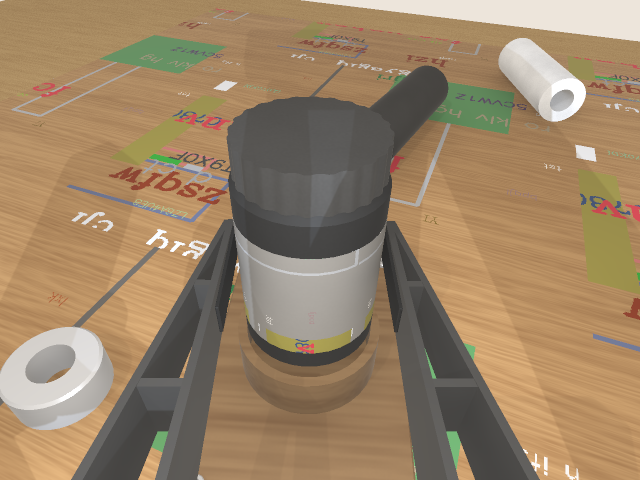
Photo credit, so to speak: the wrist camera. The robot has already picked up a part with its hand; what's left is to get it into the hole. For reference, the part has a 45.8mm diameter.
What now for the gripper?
Move the part 1 mm farther from the camera. Then guide it straight in.
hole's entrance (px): [309, 322]
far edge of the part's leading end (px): [309, 276]
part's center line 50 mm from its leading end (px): [310, 208]
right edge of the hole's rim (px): [370, 323]
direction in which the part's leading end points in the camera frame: [-0.02, 0.76, 0.65]
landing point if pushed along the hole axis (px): [309, 325]
